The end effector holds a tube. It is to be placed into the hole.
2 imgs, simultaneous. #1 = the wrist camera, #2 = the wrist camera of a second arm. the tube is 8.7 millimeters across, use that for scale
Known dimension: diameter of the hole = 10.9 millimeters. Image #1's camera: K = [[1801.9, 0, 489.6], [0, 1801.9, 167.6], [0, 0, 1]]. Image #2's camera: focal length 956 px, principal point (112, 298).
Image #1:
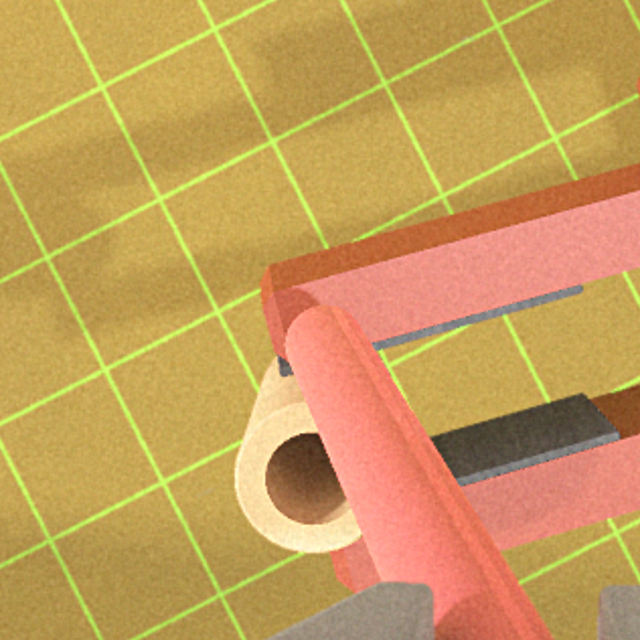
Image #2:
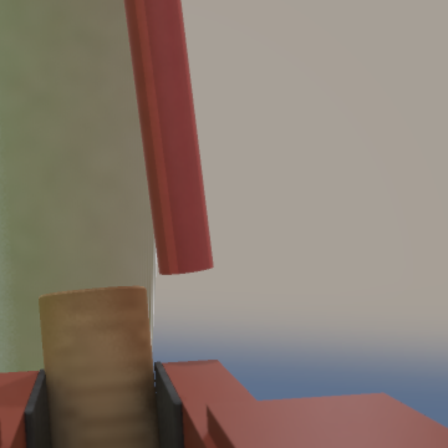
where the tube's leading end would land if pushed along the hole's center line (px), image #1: (325, 339)
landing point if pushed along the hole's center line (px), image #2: (187, 281)
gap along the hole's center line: 1.7 mm
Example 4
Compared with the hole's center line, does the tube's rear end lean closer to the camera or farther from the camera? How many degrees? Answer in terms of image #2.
closer, 10 degrees
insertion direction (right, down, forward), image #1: [-0.04, -0.15, 0.99]
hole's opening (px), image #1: (313, 478)
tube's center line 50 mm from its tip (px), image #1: (399, 489)
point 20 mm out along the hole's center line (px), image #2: (81, 170)
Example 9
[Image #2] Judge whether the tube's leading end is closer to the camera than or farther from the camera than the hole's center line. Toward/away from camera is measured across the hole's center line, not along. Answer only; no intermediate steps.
closer
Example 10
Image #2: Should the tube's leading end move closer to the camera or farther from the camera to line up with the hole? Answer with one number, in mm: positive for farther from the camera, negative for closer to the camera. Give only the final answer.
4.7
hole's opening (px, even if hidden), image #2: (92, 291)
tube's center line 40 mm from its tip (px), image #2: (153, 12)
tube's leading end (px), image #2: (186, 270)
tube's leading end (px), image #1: (324, 343)
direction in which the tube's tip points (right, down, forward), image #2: [0.13, 0.98, 0.13]
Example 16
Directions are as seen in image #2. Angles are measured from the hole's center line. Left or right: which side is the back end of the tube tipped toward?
Left
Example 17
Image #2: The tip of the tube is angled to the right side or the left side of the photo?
It is angled to the right side.
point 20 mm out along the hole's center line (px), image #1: (301, 541)
